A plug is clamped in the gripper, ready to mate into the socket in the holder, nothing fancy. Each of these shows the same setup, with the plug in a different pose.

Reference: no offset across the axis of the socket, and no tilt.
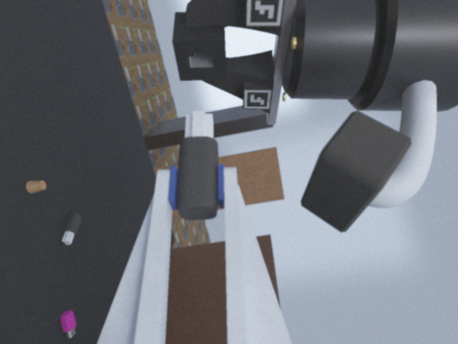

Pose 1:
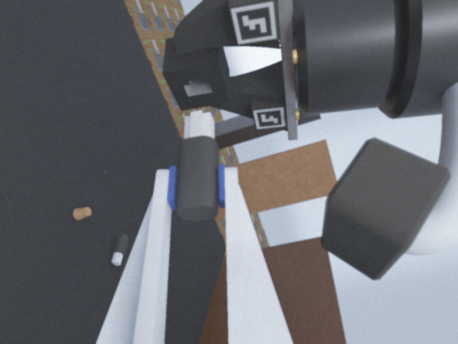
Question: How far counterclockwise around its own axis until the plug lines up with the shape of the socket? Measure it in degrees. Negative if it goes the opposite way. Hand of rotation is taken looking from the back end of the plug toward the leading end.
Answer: -1
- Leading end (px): [199, 118]
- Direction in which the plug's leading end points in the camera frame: [-0.03, -0.86, 0.51]

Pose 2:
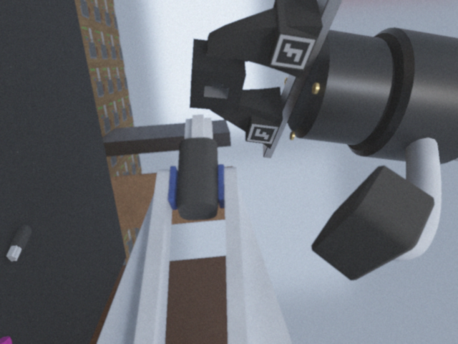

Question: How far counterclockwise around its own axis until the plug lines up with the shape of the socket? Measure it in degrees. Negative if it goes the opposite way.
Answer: -10
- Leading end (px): [199, 122]
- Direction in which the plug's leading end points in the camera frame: [-0.04, -0.81, 0.58]

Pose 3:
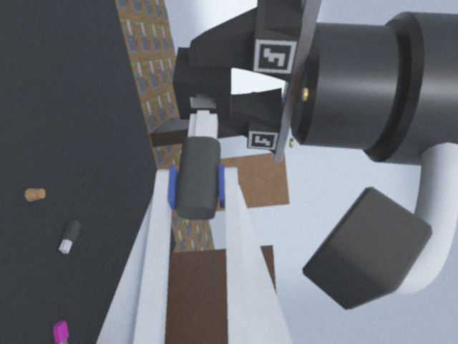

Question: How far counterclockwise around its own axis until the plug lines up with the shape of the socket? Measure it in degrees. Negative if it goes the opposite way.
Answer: -1
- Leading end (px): [204, 118]
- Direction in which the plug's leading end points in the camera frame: [0.03, -0.86, 0.51]

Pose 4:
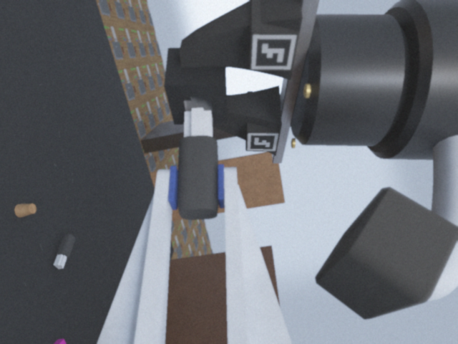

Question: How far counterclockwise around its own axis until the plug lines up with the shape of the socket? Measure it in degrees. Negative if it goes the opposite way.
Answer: 0
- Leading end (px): [198, 115]
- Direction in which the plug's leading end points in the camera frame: [-0.04, -0.90, 0.43]
